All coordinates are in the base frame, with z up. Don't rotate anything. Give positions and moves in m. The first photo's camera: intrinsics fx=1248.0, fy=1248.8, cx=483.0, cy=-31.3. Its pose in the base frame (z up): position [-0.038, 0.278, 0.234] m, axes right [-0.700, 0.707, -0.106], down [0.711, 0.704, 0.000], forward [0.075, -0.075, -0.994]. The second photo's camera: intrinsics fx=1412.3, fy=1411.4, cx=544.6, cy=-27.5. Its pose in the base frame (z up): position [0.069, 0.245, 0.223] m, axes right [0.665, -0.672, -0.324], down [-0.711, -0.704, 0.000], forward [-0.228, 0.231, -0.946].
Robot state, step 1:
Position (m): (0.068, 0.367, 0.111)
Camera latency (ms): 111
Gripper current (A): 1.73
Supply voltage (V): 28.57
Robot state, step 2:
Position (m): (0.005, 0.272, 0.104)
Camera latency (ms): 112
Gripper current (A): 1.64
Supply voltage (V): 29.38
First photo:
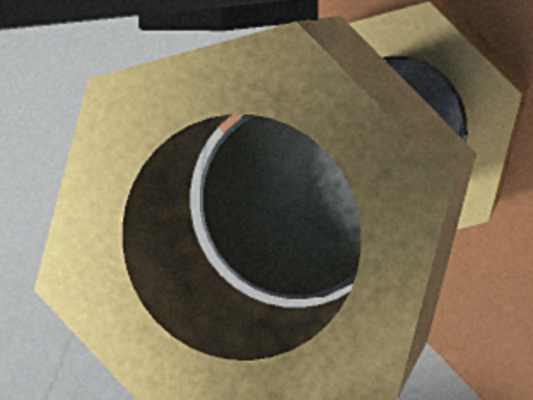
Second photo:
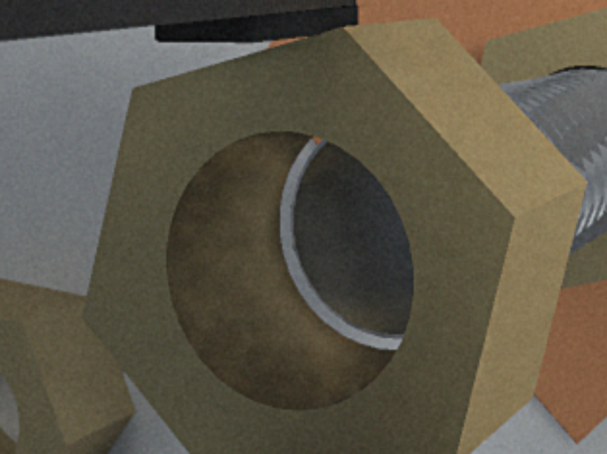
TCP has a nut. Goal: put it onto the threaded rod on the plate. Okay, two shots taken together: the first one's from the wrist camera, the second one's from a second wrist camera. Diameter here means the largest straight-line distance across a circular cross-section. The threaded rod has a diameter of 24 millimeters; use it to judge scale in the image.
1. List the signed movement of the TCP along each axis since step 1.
(-0.063, -0.095, -0.007)
